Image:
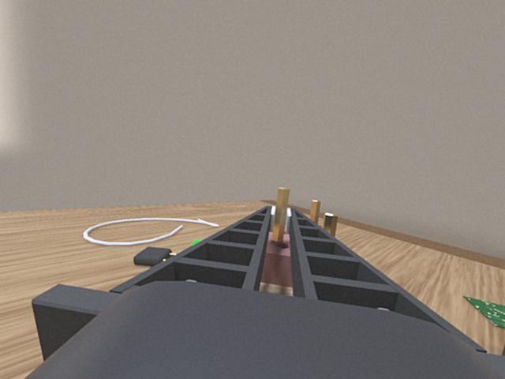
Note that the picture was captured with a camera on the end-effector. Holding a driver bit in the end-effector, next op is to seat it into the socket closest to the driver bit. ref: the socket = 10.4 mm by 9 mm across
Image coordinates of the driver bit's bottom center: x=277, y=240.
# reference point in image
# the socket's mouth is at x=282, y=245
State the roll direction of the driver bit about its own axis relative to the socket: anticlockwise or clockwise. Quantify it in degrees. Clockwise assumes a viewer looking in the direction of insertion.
Hard to tell from this view: somewhere between 27° clockwise and 10° anticlockwise. I'd look again from closer, or from another side.
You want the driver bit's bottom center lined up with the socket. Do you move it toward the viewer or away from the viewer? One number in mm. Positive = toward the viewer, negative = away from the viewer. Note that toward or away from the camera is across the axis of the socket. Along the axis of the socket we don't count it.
+2.8
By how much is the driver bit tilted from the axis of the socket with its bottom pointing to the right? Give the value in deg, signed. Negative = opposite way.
-1
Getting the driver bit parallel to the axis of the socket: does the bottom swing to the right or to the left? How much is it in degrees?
right, 1°
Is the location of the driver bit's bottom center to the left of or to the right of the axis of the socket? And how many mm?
left, 4.5 mm
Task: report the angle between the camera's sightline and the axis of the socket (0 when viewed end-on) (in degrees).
68°
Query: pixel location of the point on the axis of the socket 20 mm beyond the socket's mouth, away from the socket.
x=285, y=219
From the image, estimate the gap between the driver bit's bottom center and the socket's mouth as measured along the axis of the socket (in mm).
2.5 mm
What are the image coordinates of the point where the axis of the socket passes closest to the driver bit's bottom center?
x=283, y=242
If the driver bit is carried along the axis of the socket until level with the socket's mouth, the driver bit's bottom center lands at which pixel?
x=277, y=243
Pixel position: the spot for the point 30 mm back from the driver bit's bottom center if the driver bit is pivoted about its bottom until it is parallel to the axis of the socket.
x=281, y=200
